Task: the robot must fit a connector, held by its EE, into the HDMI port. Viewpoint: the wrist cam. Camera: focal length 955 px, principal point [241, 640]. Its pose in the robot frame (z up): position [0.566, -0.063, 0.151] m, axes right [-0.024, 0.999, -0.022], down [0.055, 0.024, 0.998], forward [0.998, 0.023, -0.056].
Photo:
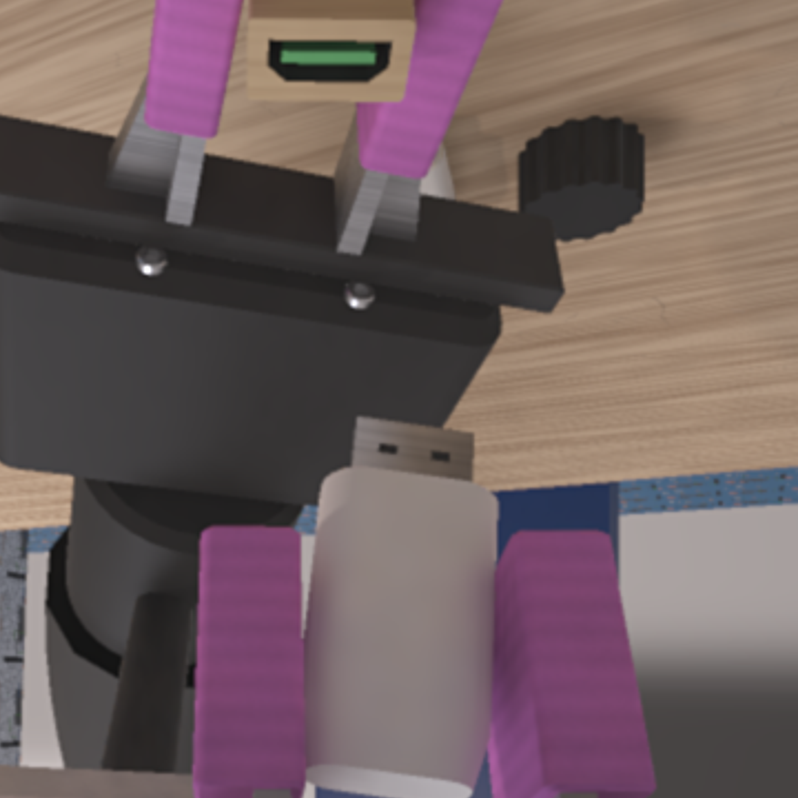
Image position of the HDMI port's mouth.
[328, 61]
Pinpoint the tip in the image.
[412, 434]
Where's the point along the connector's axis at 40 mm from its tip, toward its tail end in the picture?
[389, 748]
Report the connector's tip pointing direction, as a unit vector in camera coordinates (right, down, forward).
[0.13, -0.90, 0.41]
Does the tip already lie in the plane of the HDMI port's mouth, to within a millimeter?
No
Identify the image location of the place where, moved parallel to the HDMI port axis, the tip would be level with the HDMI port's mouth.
[393, 196]
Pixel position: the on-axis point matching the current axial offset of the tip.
[339, 317]
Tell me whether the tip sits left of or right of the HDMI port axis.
Right
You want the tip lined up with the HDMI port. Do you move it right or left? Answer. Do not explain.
Left
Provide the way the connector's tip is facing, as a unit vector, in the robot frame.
[0.36, 0.12, -0.93]
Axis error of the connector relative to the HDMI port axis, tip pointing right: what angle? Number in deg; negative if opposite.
7
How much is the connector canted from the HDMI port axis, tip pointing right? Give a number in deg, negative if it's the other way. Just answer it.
7
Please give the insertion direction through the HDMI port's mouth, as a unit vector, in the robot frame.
[0.38, 0.00, -0.93]
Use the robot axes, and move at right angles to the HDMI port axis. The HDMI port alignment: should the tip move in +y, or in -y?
-y
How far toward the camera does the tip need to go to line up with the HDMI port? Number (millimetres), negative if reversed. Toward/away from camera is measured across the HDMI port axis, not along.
20.7
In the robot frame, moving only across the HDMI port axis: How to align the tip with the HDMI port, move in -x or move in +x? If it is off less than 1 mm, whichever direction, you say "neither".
-x
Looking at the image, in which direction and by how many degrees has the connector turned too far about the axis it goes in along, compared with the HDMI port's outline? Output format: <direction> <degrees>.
clockwise 3
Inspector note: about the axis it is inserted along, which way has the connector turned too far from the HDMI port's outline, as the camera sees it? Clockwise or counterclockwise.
clockwise
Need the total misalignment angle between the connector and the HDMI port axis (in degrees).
7°
